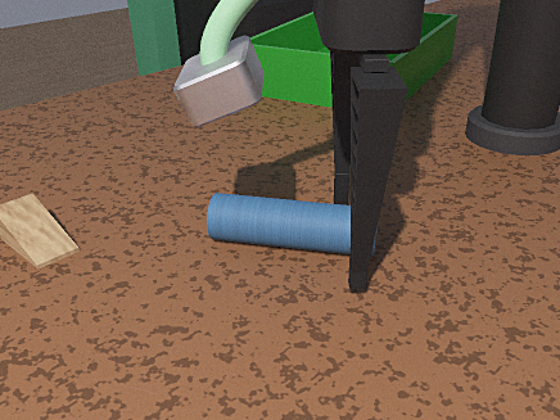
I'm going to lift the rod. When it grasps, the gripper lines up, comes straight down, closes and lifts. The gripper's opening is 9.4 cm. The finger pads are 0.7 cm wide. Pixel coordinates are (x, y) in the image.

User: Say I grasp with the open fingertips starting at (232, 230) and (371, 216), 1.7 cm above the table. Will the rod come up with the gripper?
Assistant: No.
